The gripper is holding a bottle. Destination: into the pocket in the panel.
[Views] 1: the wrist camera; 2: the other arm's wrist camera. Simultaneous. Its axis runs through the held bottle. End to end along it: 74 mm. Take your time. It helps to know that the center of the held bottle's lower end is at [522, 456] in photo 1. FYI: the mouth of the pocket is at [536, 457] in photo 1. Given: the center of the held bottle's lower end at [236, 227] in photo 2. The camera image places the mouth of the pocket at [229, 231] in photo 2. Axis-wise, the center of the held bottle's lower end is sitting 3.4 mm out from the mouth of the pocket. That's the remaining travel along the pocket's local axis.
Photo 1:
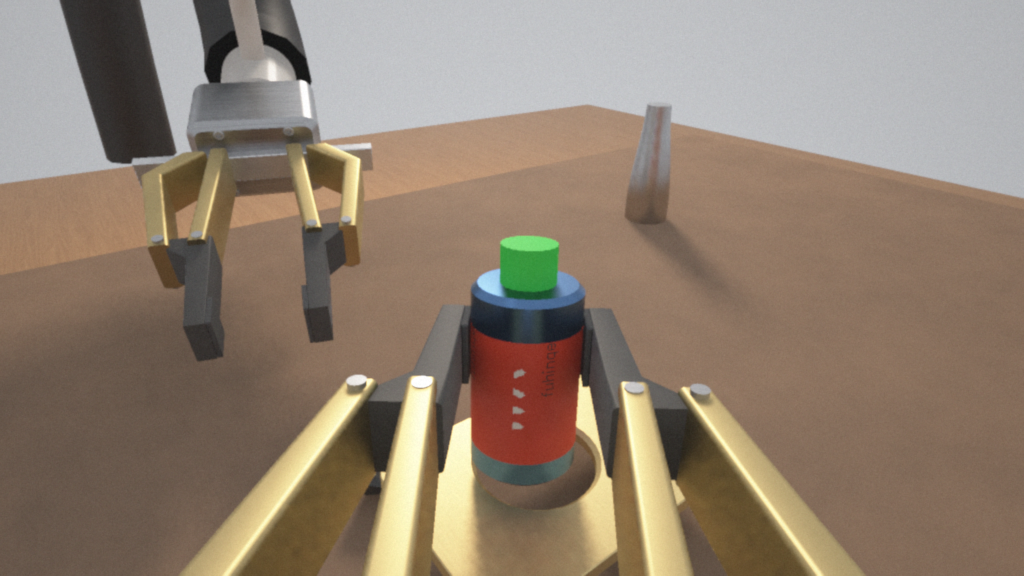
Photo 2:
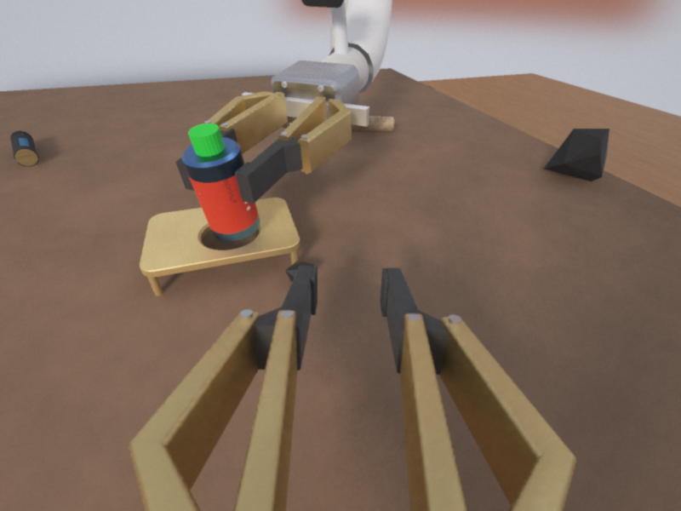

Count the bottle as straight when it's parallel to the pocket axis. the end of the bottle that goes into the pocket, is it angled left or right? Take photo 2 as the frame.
right
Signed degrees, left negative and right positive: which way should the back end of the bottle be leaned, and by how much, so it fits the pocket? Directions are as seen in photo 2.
+6°
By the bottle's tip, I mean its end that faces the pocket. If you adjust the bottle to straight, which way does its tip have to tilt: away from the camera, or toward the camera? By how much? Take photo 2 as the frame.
Toward the camera, 6 degrees
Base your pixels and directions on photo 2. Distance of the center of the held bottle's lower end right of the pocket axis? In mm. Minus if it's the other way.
5.5
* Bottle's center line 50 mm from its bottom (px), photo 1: [527, 317]
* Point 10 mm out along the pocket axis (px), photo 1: [537, 435]
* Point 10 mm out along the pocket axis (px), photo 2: [227, 220]
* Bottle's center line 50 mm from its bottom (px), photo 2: [216, 166]
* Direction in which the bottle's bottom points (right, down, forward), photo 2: [0.05, 0.70, 0.71]
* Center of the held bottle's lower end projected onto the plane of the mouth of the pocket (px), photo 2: [237, 231]
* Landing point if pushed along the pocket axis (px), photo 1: [522, 463]
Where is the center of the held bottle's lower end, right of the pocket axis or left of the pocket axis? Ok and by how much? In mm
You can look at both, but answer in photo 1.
Left, 4.7 mm
